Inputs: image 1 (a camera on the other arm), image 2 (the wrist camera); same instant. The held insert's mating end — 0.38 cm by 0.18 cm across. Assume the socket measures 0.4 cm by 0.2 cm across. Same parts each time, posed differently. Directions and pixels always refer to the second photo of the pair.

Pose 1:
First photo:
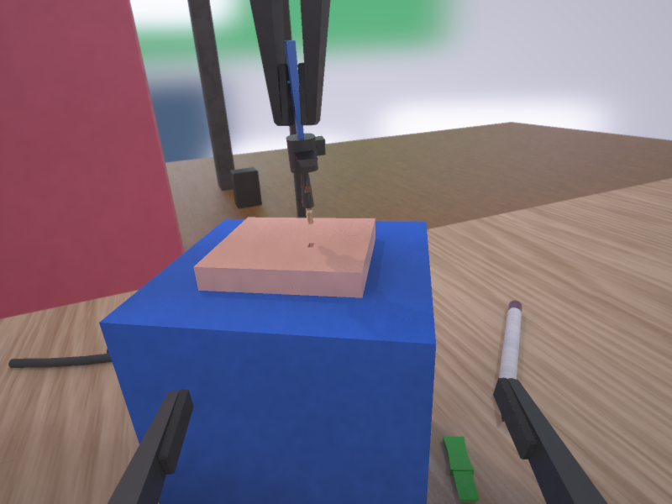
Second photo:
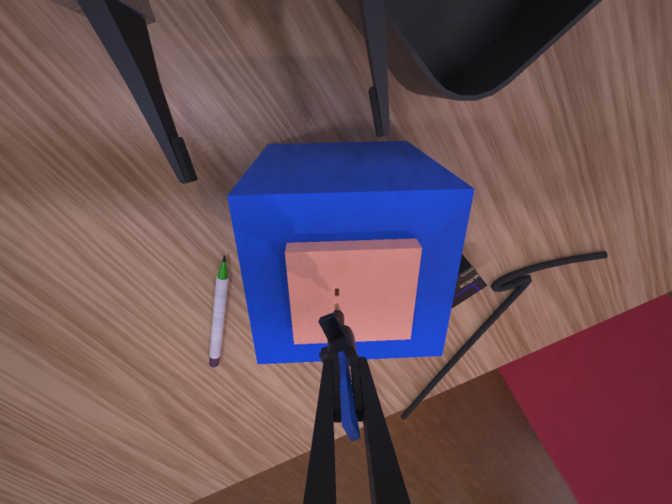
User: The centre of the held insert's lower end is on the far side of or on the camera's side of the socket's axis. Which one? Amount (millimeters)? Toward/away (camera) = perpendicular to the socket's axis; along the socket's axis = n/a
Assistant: 1.5 mm to the far side

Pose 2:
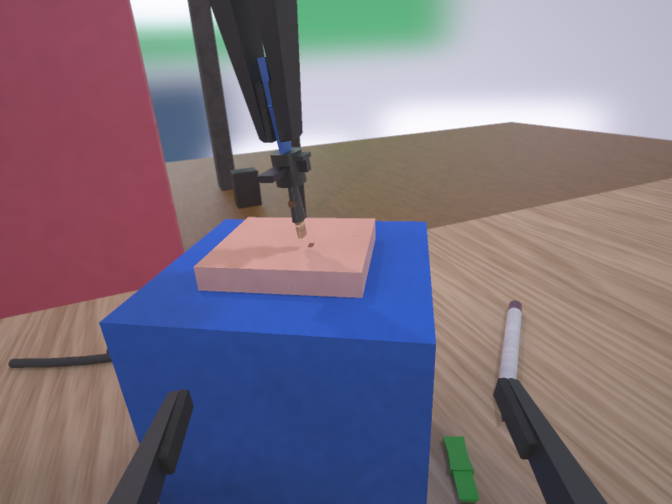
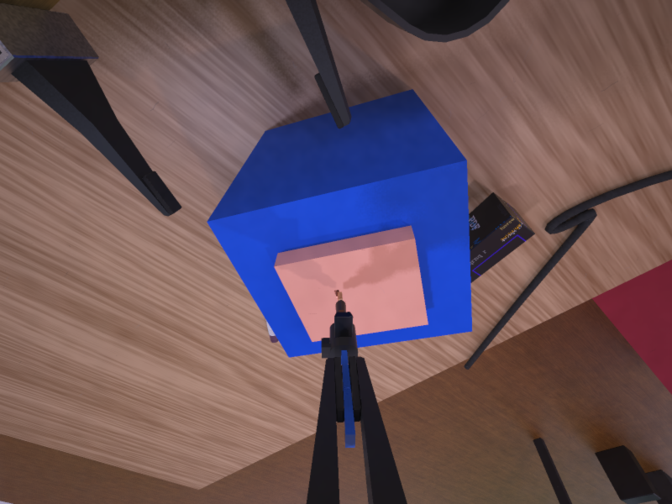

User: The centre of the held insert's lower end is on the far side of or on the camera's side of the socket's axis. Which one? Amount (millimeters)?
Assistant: 3.7 mm to the camera's side

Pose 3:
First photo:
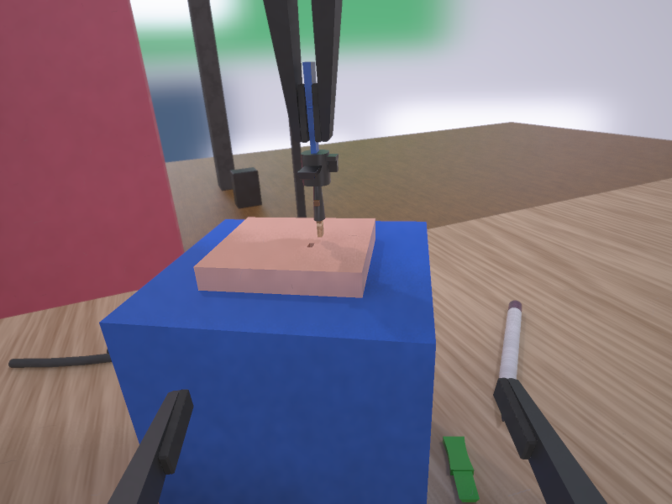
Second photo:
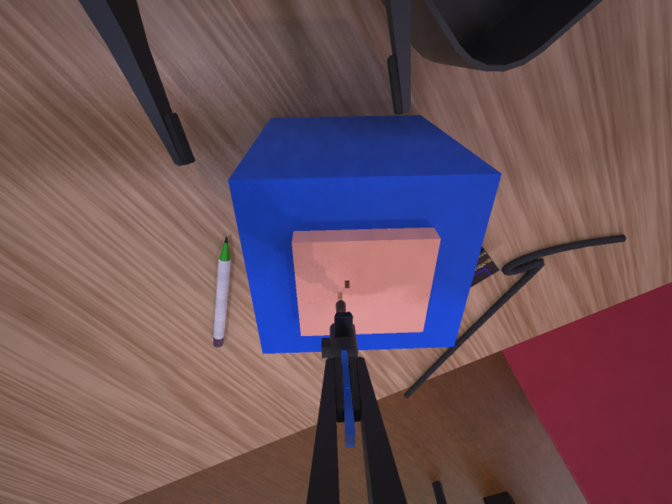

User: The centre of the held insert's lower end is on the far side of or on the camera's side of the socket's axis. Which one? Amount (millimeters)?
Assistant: 3.5 mm to the far side
